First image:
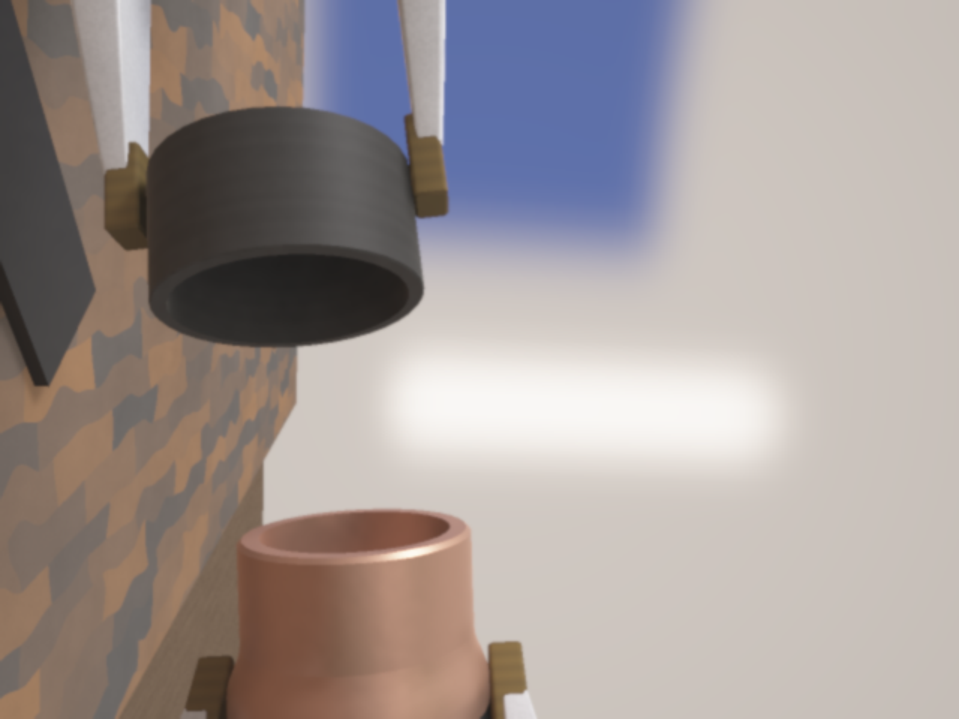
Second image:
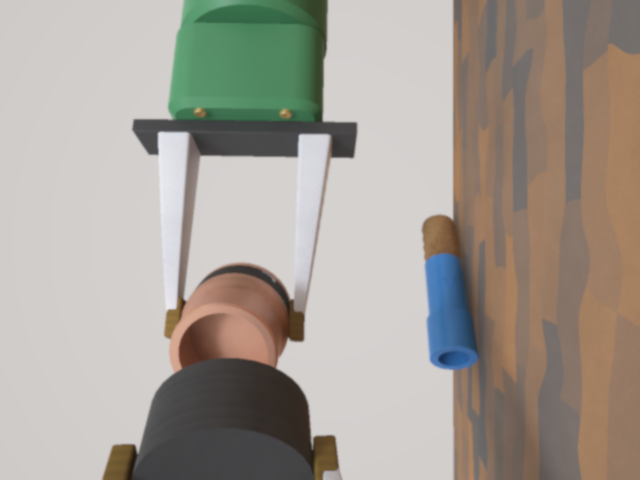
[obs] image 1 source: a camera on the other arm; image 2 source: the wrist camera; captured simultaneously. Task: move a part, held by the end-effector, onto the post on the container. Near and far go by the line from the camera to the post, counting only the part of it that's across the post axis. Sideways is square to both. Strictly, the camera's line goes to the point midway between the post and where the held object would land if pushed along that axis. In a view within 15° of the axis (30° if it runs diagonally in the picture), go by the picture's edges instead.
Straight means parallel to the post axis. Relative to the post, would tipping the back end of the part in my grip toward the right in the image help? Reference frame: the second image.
No
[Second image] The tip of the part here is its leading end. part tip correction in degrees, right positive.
11
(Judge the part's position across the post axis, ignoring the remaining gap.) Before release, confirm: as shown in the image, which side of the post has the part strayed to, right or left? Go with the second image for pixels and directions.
Right
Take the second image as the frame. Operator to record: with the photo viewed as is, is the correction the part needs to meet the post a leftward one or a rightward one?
Leftward
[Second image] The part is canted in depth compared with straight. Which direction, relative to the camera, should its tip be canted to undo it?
Away from the camera
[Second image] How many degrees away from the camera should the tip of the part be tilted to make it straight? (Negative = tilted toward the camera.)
15°
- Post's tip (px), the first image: [356, 530]
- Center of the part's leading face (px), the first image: [292, 304]
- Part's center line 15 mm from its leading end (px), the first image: [286, 219]
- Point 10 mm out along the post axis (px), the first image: [354, 467]
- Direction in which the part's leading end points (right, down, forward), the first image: [0.13, 0.95, -0.29]
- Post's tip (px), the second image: [223, 355]
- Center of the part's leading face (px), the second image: [231, 415]
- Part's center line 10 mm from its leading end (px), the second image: [228, 447]
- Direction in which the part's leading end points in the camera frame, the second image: [-0.07, -0.51, 0.86]
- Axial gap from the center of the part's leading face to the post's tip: 36.2 mm
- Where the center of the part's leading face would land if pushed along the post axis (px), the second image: [249, 356]
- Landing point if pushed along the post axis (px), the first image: [299, 532]
